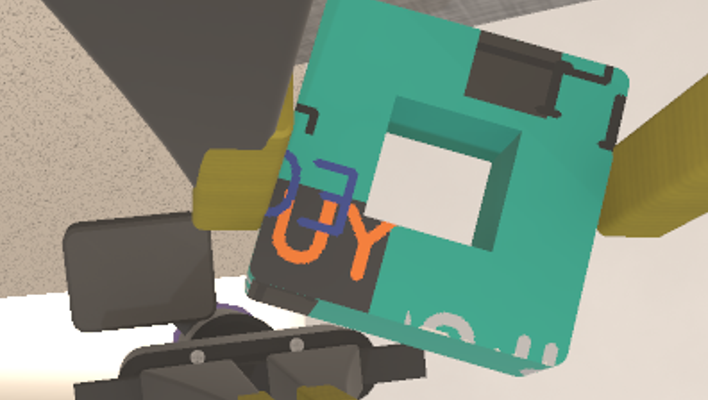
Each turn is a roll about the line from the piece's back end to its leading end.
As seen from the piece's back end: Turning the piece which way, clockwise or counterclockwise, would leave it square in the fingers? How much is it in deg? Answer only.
counterclockwise, 16°
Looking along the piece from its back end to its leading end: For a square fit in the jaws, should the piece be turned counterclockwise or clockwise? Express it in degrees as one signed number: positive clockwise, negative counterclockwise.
-16
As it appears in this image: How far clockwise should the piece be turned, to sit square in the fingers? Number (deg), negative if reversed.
-16
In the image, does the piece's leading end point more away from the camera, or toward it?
away
